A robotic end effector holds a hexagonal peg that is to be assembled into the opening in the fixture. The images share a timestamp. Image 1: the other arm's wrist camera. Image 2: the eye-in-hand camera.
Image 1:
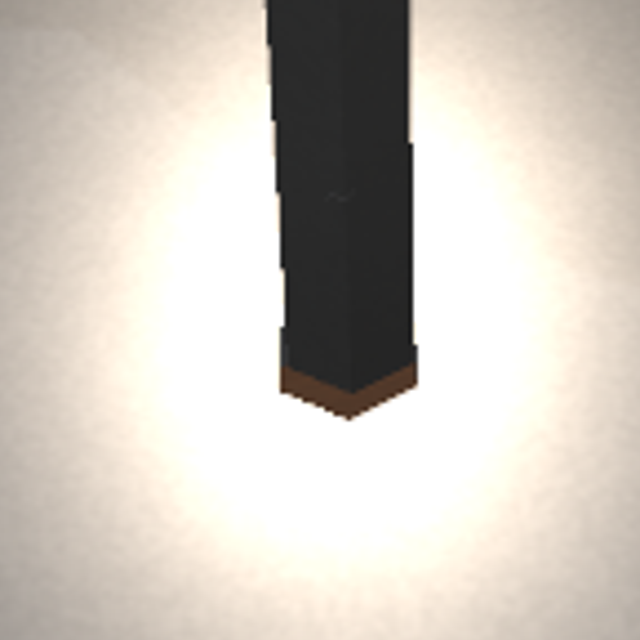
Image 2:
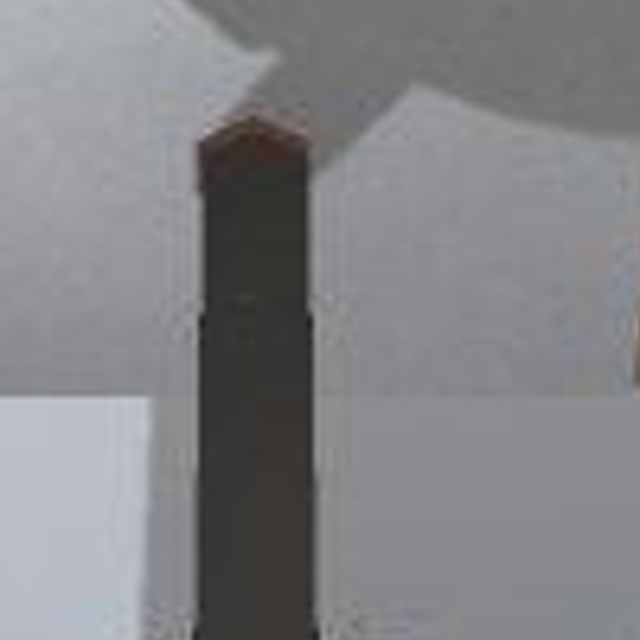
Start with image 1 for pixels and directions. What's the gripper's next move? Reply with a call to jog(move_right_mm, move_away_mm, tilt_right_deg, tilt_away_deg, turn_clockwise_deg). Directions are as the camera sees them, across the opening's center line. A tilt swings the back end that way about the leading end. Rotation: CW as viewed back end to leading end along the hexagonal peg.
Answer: jog(-0.2, -0.3, 0, 0, 0)
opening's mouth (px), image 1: x=347, y=357
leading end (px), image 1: x=349, y=341
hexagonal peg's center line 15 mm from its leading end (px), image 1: x=343, y=157
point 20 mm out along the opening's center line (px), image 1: x=338, y=109
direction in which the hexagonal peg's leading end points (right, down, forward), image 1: [-0.02, 0.63, 0.77]
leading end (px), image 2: x=256, y=174
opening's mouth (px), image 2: x=253, y=167
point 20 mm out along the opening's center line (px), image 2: x=253, y=374
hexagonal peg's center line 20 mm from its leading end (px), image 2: x=256, y=382
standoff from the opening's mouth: 1.1 mm
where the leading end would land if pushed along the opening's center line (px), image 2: x=256, y=164
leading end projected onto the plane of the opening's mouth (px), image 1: x=350, y=352
